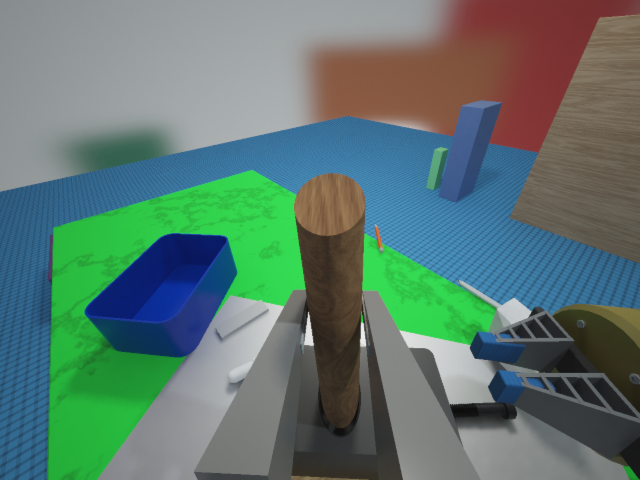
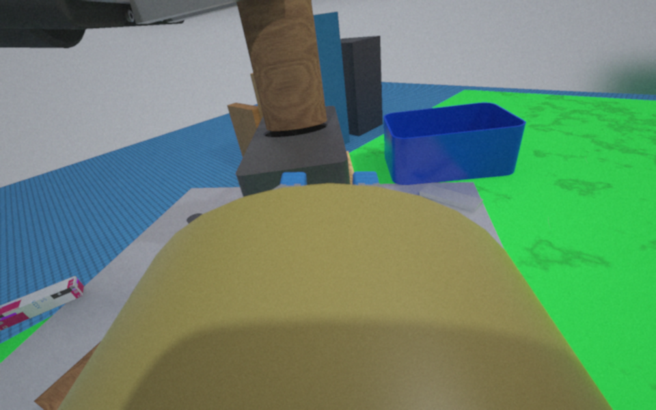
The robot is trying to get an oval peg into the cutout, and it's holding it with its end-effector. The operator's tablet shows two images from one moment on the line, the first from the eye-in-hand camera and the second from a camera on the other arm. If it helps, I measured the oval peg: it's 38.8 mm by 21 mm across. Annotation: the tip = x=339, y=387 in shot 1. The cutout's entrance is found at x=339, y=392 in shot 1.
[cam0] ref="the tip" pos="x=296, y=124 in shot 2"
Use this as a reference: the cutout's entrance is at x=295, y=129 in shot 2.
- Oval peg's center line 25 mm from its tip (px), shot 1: x=338, y=363
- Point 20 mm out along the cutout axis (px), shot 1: x=339, y=374
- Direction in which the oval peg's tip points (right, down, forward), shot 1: [0.07, 0.82, 0.57]
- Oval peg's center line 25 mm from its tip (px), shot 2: x=288, y=82
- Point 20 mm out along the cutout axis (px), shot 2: x=289, y=97
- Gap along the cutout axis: 3.2 mm
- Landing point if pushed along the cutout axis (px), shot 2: x=297, y=129
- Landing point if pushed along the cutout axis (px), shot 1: x=339, y=389

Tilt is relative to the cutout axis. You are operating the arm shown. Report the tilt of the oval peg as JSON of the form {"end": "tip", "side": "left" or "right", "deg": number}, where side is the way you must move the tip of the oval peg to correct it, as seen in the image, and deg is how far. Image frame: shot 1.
{"end": "tip", "side": "left", "deg": 2.1}

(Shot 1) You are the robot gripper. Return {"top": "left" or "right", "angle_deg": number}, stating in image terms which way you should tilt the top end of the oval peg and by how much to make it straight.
{"top": "right", "angle_deg": 2.1}

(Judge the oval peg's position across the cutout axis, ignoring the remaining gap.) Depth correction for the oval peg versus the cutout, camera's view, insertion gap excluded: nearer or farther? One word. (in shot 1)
nearer

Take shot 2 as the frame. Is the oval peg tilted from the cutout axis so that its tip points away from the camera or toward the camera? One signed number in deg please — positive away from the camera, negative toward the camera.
-2.1

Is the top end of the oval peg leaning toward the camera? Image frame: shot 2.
No
